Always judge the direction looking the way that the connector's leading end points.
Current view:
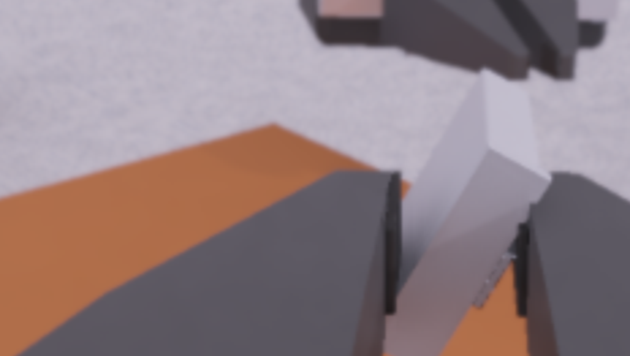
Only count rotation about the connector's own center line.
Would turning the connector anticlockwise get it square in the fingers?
Yes

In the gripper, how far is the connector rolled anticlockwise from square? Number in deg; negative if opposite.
-29.3
